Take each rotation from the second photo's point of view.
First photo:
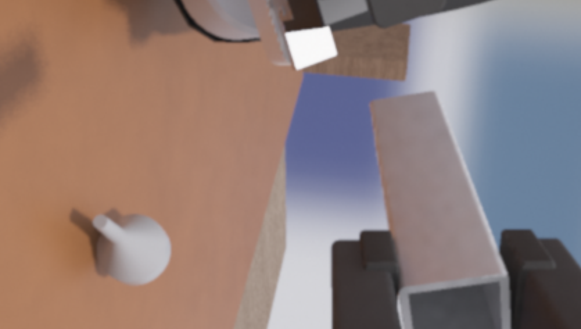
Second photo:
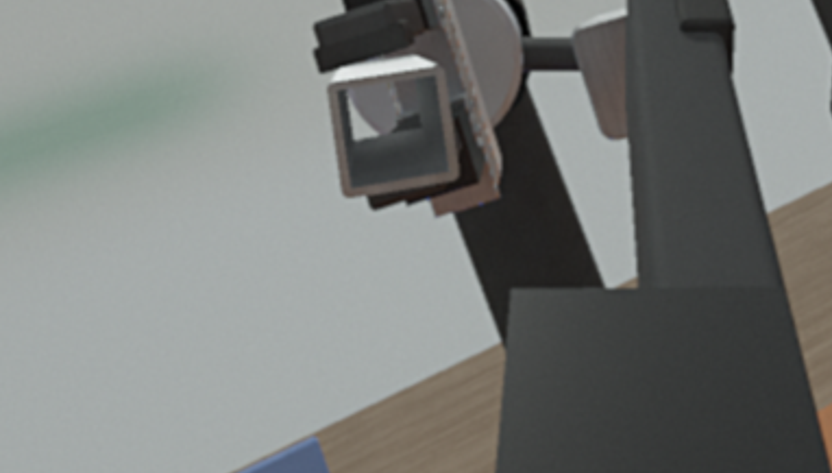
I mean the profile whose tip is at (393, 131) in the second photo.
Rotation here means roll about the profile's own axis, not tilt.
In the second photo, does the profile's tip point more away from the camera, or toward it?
toward
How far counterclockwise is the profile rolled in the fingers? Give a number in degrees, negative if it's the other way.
-9
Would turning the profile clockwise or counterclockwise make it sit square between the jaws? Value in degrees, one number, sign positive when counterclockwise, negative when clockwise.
+9
